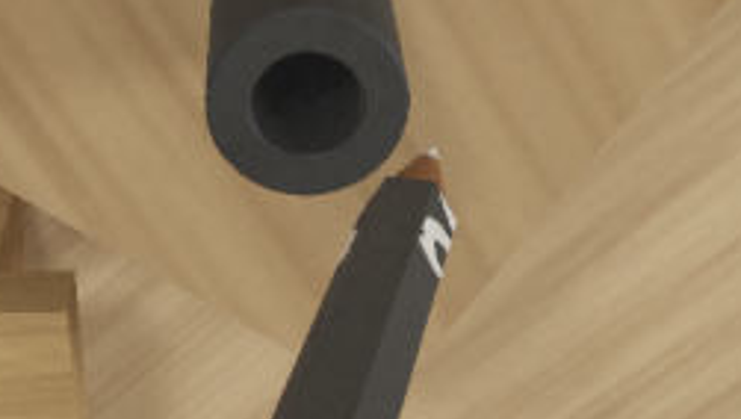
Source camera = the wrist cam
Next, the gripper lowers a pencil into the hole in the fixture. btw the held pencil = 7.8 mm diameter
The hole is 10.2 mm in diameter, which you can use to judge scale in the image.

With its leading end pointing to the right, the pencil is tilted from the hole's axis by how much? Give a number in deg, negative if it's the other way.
11

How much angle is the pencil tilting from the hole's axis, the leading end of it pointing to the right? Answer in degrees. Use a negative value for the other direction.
11

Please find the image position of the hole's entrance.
(306, 105)

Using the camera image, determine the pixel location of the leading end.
(432, 151)

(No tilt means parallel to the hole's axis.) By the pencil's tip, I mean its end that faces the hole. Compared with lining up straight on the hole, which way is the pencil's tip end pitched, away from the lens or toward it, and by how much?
Away from the lens, 7°

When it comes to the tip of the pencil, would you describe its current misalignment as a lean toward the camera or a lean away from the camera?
Away

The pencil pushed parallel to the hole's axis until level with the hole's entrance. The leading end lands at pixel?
(428, 136)

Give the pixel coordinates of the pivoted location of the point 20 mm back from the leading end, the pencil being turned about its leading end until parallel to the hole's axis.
(454, 258)

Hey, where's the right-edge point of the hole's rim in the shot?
(362, 97)

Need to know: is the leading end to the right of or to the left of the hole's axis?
Right

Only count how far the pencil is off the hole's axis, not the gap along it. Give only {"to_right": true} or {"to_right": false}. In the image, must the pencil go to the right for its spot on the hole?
{"to_right": false}

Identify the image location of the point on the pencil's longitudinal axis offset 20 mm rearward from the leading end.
(401, 234)

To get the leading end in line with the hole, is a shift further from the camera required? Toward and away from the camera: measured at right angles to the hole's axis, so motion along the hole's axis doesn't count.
No

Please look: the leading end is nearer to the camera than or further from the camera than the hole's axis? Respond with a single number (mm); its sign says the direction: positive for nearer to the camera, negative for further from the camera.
-5

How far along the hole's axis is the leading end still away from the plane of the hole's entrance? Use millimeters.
3 mm
